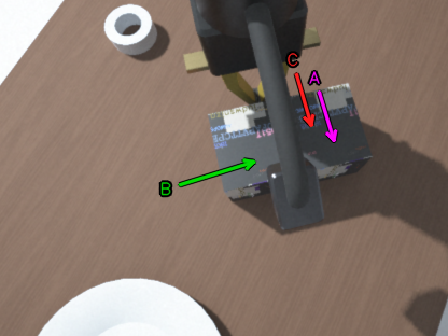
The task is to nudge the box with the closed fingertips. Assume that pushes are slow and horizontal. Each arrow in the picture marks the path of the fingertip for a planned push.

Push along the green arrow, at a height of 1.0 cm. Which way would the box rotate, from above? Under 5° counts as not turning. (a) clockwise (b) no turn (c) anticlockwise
b
